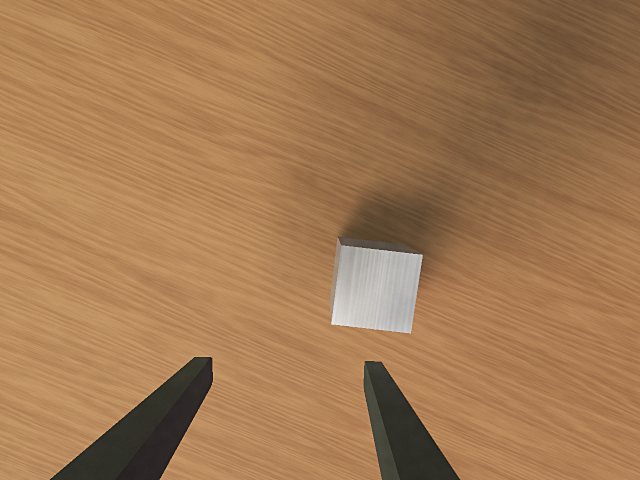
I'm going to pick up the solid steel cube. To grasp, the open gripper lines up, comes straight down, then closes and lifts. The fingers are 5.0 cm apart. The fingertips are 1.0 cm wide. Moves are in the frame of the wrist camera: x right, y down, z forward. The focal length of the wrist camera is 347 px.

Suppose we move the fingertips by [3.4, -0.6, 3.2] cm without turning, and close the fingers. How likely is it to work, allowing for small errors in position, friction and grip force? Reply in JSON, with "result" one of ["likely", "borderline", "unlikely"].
{"result": "borderline"}
